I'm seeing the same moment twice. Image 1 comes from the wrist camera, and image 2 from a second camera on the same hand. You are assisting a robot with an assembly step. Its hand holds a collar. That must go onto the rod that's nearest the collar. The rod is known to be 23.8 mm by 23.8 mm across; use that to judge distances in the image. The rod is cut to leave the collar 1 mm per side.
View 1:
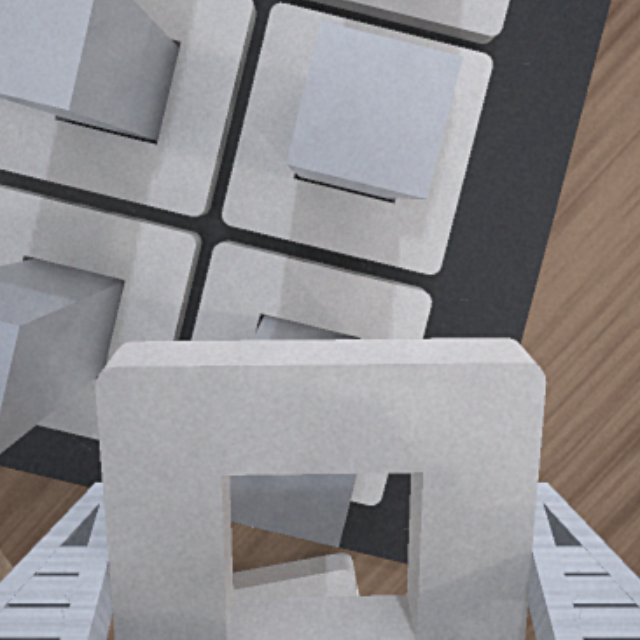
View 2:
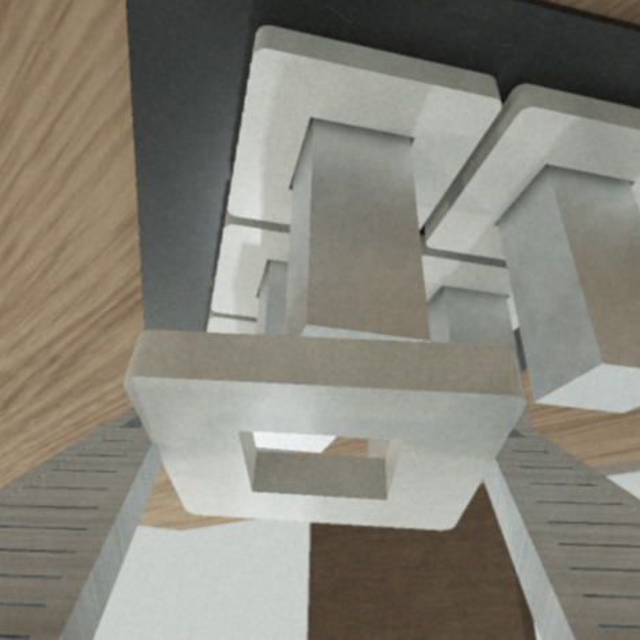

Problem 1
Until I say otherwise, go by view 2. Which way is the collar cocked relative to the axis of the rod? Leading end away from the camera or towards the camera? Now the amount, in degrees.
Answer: Away, 10°
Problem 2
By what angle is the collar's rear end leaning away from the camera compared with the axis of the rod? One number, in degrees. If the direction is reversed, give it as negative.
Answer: -10
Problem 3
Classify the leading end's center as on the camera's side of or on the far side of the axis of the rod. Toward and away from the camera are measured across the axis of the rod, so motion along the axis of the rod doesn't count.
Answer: Camera's side
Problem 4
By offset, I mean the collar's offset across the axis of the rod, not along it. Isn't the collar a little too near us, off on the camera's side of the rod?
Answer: Yes
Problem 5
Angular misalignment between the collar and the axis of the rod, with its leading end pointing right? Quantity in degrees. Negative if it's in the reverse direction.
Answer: 1
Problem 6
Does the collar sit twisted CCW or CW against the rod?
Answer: It sits twisted 14° CCW.
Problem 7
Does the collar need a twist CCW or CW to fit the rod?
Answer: It needs a 14° twist CW.
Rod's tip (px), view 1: (286,463)
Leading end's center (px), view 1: (320,520)
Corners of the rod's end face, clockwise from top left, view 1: (233,378), (372,412), (338,547), (200,514)
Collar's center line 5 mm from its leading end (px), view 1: (321,544)
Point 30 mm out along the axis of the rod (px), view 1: (272,566)
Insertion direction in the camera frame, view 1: [0.00, -0.05, 1.00]
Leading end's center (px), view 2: (321,424)
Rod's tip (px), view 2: (351,358)
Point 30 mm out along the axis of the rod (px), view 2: (353,519)
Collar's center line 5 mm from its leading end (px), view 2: (320,451)
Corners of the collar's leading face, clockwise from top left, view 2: (134,327), (519,344), (447,490), (195,475)
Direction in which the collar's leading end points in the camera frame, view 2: [0.06, -0.74, 0.67]
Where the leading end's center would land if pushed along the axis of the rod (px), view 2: (322,353)
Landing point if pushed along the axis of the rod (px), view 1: (320,477)
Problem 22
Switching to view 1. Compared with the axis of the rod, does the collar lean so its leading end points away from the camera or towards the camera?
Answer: Towards
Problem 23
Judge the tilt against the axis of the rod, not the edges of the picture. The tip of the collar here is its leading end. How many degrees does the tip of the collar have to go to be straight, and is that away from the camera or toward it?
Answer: 9°, away from the camera
